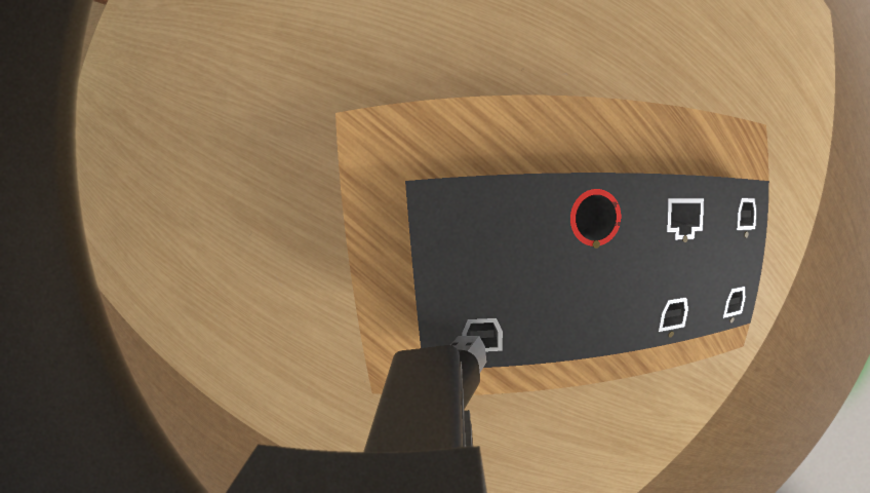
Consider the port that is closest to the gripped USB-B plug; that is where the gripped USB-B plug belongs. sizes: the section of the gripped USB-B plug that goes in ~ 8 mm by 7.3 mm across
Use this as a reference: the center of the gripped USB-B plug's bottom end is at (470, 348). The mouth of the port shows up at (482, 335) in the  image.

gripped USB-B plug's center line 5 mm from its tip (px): (464, 356)
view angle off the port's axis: 29°
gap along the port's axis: 3.8 mm
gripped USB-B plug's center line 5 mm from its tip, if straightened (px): (470, 359)
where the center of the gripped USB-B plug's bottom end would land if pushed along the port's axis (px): (470, 341)
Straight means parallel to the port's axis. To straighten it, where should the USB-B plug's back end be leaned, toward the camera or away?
It should be leaned away from the camera.
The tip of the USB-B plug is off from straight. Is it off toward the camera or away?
away
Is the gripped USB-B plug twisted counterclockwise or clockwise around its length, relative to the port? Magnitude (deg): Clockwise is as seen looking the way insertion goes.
6° counterclockwise
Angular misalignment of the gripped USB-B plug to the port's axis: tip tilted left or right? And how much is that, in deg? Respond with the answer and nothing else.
17° right
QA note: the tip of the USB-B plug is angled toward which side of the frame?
Right
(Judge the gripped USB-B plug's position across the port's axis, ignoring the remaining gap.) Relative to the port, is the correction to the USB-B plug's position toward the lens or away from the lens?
Toward the lens
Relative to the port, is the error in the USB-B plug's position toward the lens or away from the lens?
Away from the lens
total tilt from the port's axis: 19°
